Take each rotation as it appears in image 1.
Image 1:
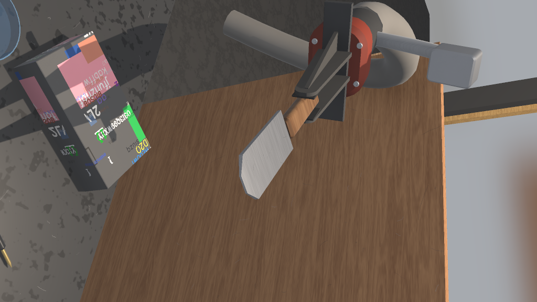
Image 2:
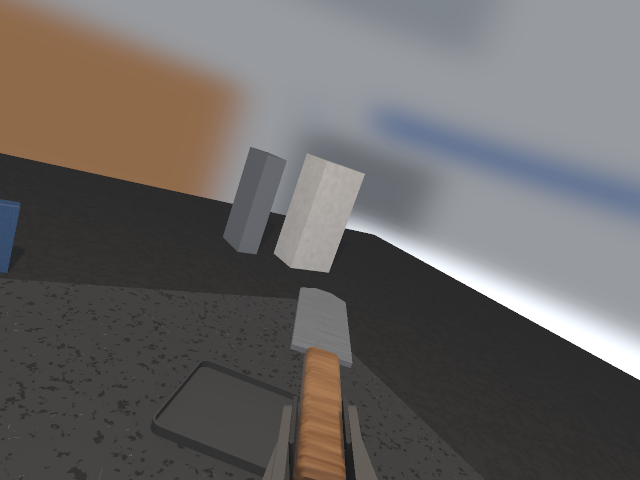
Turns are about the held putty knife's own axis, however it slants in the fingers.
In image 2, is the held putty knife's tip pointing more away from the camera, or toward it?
away
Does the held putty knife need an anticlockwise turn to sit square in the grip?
no
